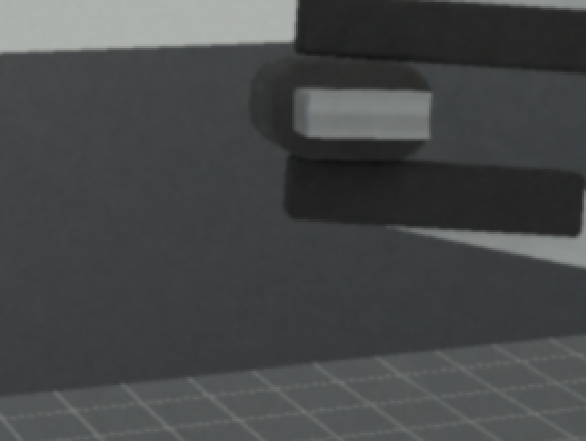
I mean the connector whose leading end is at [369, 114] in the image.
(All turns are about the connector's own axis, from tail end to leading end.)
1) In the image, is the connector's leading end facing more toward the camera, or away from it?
toward
